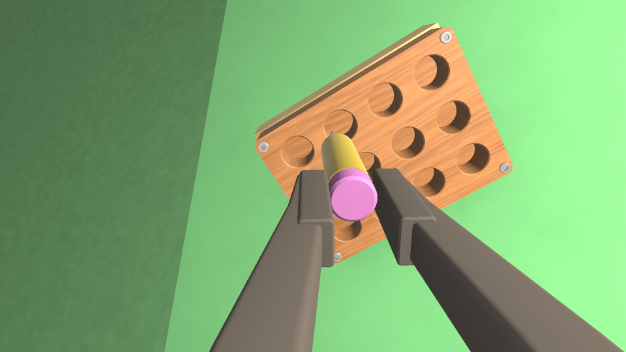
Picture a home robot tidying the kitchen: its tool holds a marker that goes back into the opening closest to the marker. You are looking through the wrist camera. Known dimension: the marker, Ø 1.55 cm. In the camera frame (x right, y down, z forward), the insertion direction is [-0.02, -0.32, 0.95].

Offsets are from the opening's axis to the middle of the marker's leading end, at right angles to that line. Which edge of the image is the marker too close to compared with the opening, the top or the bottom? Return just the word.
top
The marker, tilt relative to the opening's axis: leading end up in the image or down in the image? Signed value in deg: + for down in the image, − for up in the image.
0
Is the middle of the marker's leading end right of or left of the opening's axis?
Left
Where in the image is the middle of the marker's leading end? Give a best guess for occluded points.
[332, 132]
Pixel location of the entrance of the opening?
[340, 126]
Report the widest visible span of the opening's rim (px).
33
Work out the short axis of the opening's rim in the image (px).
32
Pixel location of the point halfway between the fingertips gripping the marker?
[349, 187]
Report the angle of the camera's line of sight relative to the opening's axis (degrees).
13
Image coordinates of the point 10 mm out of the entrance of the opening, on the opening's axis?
[341, 130]
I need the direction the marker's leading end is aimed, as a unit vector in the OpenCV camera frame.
[-0.02, -0.32, 0.95]
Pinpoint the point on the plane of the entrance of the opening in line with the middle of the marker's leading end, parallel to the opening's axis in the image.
[330, 125]
